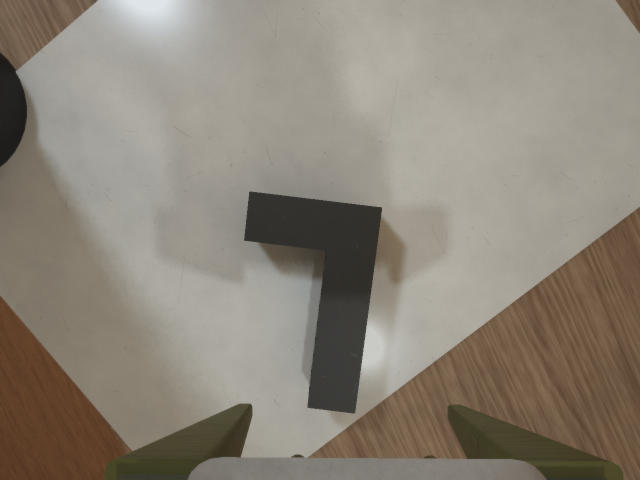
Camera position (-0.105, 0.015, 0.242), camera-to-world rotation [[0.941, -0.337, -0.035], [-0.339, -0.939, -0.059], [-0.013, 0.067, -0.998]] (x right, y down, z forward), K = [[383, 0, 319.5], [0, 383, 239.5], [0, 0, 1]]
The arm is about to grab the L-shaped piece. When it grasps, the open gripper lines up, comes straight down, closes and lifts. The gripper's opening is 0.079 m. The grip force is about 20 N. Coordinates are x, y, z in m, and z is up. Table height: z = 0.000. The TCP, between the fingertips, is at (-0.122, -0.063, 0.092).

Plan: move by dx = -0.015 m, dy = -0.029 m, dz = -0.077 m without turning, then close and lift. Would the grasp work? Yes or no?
Yes

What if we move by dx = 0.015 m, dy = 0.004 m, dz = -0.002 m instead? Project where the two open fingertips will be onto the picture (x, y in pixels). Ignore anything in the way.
(284, 386) and (478, 387)

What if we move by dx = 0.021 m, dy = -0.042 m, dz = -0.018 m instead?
(334, 458) and (507, 459)
